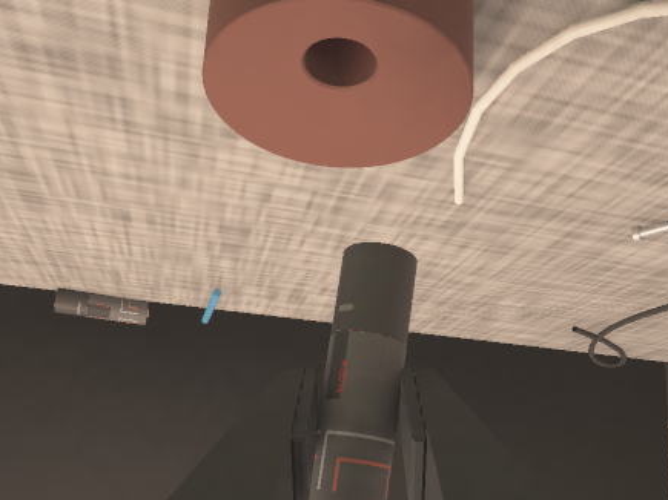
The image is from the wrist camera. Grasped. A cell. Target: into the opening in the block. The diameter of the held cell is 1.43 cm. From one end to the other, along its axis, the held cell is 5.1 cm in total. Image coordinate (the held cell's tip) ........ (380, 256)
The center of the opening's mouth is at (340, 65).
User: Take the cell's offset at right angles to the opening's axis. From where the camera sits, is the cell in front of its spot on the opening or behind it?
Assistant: in front

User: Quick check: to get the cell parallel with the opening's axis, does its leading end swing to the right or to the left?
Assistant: left

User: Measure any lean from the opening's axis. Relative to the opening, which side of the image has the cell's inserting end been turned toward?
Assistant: Right

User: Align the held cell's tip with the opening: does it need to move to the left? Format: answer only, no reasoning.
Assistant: yes

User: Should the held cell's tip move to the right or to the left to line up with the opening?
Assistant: left

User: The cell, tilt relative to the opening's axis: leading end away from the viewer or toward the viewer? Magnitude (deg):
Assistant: toward, 1 degree
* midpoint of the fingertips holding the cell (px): (358, 396)
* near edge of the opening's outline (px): (339, 39)
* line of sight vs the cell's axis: 68 degrees
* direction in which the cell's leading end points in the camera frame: [0.14, -0.97, 0.21]
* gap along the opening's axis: 45.4 mm
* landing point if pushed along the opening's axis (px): (388, 50)
